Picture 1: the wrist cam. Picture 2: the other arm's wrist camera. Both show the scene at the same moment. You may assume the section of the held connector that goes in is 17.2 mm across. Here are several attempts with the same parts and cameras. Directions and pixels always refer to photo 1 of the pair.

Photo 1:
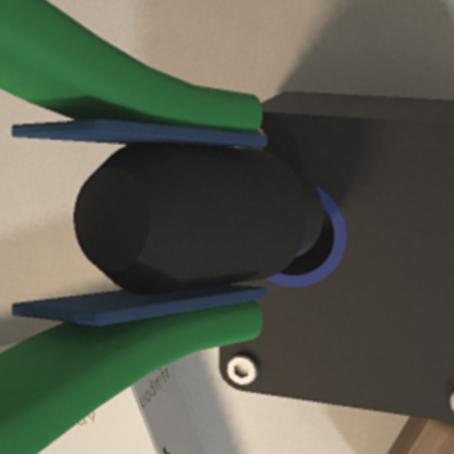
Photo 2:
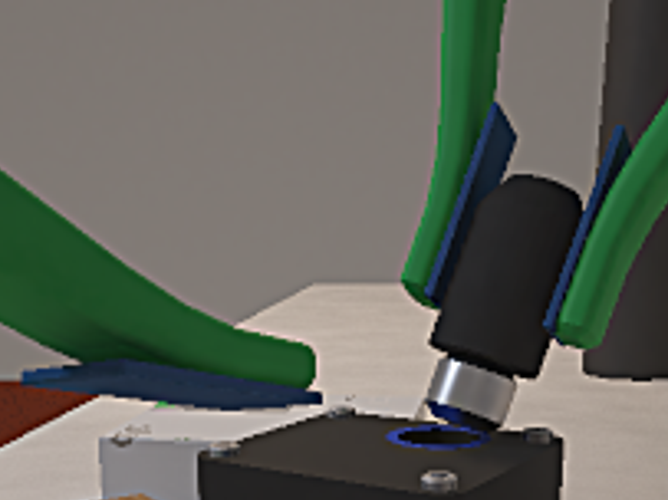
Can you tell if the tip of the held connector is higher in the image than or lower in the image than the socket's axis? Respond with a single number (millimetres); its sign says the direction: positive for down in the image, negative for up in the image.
-5

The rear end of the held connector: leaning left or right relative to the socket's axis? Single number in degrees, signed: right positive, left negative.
-21
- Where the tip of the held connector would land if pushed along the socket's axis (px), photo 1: [294, 209]
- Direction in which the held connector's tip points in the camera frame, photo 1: [0.59, 0.00, 0.80]
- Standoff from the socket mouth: 3 mm

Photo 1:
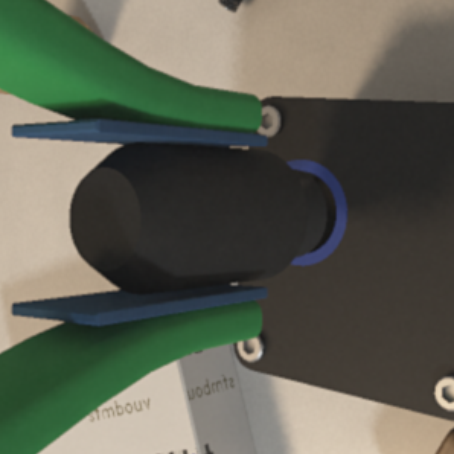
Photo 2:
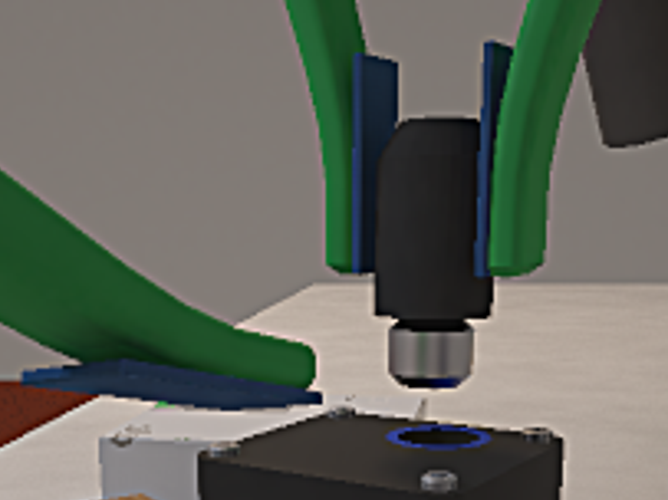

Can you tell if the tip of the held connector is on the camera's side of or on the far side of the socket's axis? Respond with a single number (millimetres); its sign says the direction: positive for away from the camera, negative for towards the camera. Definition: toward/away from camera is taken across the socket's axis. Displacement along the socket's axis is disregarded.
-6

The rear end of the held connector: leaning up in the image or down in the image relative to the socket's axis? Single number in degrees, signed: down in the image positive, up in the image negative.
0
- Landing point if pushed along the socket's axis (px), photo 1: [327, 212]
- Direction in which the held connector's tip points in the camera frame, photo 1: [0.63, 0.00, 0.77]
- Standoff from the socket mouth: 12 mm
